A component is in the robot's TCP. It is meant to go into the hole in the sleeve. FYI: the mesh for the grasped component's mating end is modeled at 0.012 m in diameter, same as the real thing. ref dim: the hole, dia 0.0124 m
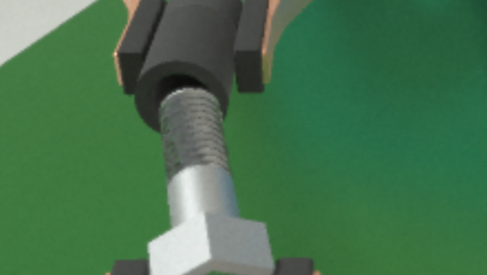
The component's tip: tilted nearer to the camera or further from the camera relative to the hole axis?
nearer
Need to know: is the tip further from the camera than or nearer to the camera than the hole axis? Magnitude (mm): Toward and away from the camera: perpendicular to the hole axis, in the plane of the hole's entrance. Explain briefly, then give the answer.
Tip at (189, 109), hole at (181, 101)
Gap along the axis ≈ 10.8 mm
Pushed straight in, it lands at (197, 81)
Its miss has a component of 23.9 px nearer to the camera
Scale that way ≈ 4.06 px/mm
Offset = 23.9 / 4.06 = 5.9 mm
Answer: nearer, 5.9 mm
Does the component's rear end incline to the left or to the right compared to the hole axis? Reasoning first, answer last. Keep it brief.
Tip at (189, 109)
30 mm back along its center line: (206, 228)
If it were straight, that would be at (162, 209)
The difference has a component of 48.4 px to the right
At about 6.03 px/mm, that's 48.4 / 6.03 = 8.0 mm
Its rear end leans asin(8.0 / 30) = 15° that way, so its tip points to the left
Answer: right
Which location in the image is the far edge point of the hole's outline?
(174, 125)
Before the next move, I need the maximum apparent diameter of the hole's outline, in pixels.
60 px
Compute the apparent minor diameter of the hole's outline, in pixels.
49 px
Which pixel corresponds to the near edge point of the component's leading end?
(196, 87)
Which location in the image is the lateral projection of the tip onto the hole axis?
(172, 130)
